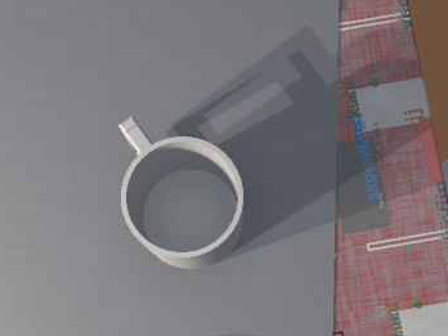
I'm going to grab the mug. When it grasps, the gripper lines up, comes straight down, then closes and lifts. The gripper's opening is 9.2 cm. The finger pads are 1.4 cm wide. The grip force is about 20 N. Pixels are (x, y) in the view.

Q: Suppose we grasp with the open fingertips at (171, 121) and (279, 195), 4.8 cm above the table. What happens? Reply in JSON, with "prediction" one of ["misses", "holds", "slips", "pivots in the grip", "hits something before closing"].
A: {"prediction": "slips"}
